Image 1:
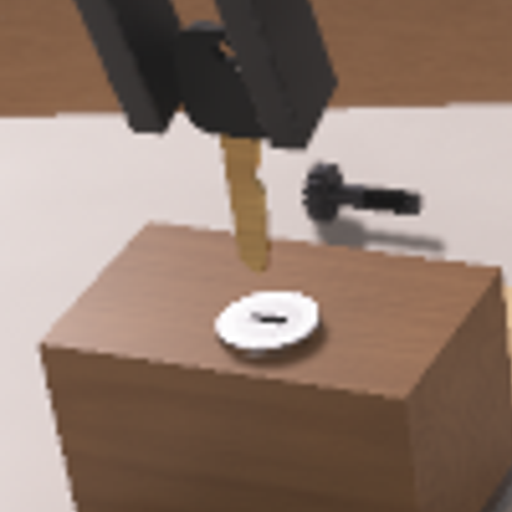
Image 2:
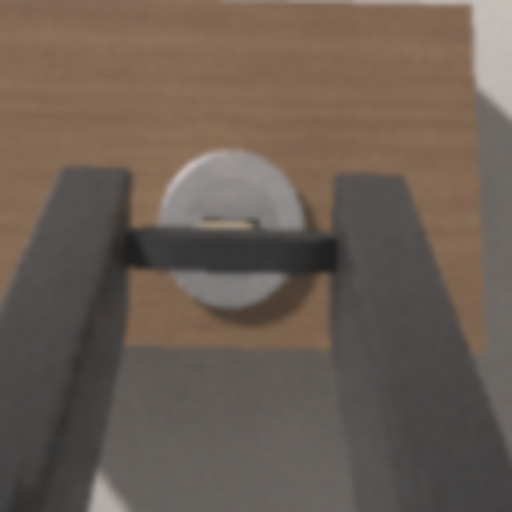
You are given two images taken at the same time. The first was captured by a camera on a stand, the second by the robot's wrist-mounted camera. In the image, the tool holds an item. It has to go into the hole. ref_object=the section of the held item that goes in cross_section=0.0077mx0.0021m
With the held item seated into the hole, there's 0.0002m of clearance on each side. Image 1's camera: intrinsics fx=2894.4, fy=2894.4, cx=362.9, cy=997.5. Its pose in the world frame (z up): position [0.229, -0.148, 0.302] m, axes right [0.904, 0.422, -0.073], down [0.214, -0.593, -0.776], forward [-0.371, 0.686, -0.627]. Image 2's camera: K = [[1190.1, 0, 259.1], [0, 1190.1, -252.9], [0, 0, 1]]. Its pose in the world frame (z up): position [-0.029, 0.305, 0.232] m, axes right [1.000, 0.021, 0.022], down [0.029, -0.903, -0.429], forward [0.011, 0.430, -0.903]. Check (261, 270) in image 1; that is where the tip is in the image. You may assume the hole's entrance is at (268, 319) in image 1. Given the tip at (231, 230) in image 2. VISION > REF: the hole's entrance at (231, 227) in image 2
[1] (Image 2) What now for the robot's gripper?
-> It's lined up and straight, so slide it straight in.
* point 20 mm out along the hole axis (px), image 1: (254, 228)
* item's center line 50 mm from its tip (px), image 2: (230, 255)
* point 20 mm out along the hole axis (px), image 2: (230, 234)
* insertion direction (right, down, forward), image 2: [-0.02, 0.33, 0.94]
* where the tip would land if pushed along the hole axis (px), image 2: (231, 226)
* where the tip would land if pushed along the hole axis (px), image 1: (268, 318)
